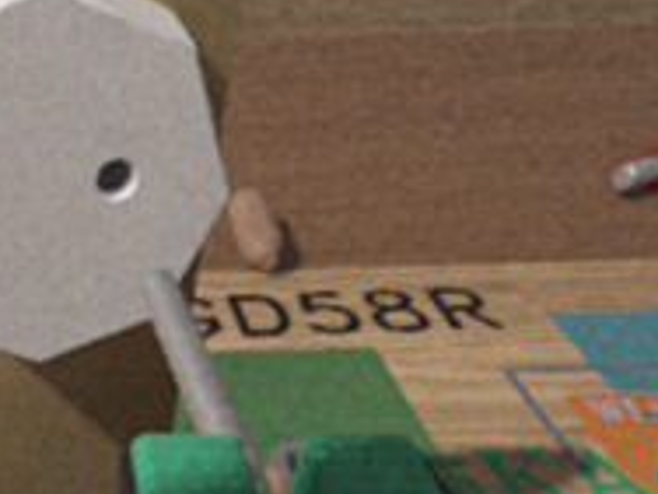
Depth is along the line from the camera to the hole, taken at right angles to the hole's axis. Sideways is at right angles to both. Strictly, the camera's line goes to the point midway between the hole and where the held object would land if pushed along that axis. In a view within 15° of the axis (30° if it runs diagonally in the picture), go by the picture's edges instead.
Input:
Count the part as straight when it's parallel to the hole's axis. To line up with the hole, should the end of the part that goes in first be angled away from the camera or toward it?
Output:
away

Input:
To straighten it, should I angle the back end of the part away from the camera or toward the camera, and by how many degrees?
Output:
Toward the camera, 6 degrees

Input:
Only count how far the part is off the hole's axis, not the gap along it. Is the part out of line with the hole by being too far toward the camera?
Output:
No

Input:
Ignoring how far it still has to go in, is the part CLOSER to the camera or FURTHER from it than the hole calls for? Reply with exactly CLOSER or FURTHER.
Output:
FURTHER

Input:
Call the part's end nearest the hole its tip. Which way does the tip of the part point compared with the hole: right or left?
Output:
Left

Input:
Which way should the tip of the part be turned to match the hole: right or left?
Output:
Right

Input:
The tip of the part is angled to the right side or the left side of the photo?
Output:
It is angled to the left side.
